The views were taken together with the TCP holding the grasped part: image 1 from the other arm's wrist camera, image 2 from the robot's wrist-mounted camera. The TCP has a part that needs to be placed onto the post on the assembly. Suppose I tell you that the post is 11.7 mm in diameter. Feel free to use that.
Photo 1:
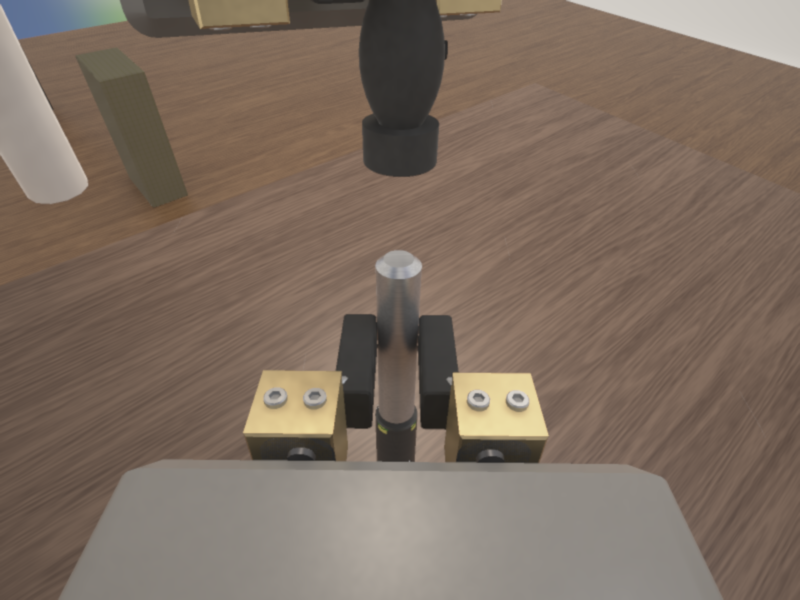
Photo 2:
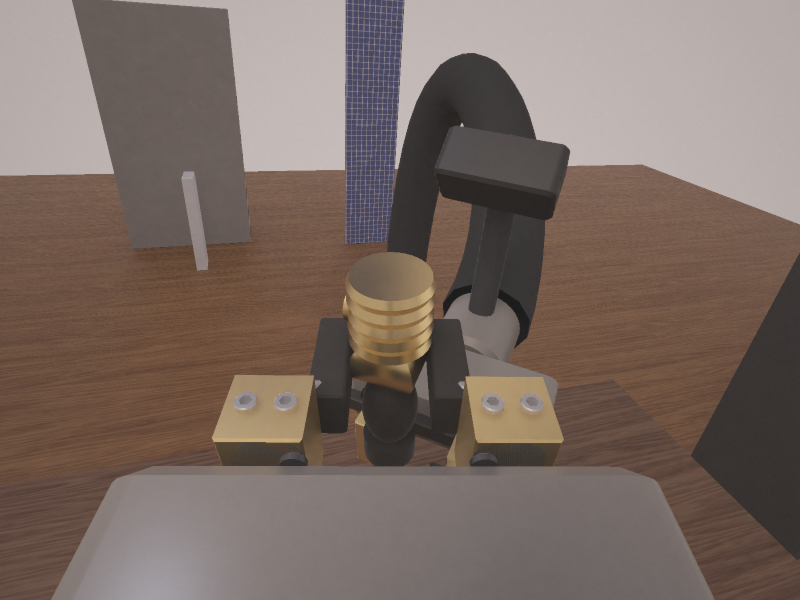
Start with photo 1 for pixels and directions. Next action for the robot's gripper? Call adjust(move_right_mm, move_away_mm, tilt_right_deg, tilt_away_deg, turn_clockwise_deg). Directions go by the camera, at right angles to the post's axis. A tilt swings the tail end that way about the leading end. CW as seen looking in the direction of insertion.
adjust(0.1, -0.1, 0, 0, 0)

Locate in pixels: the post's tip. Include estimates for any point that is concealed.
(398, 258)

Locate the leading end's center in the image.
(399, 162)

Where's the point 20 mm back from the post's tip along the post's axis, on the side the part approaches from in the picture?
(399, 184)

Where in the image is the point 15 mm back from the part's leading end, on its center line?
(401, 89)

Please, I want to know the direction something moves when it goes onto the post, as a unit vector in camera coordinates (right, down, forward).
[-0.02, 0.78, 0.62]

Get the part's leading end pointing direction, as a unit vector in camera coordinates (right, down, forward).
[-0.02, 0.78, 0.62]

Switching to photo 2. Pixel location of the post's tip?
(389, 490)

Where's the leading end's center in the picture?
(389, 447)

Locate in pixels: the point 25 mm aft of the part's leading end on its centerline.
(390, 394)

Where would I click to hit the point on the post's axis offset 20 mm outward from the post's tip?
(389, 456)

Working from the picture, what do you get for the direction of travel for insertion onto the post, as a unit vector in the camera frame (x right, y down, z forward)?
[-0.02, 0.80, 0.60]

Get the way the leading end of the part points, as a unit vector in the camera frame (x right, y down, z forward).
[-0.02, 0.80, 0.60]

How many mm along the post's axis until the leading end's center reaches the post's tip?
25 mm

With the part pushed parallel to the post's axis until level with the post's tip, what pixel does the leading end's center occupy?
(389, 490)

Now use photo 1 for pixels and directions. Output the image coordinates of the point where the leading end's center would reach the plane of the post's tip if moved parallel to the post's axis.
(398, 258)
